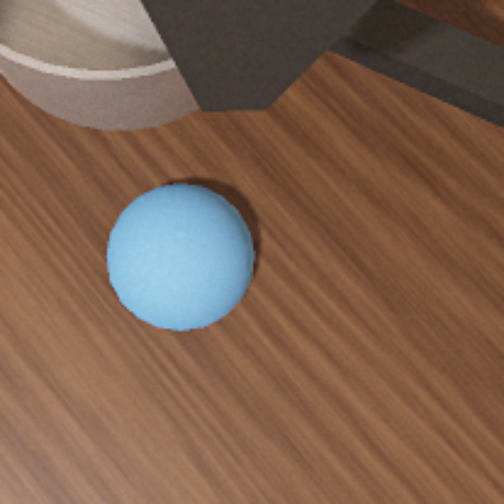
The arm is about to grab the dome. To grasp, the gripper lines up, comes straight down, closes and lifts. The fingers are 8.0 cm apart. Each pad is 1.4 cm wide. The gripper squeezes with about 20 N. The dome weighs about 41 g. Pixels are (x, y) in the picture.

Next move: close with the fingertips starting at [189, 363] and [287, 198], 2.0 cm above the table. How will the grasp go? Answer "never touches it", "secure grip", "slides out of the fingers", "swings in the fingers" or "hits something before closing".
slides out of the fingers
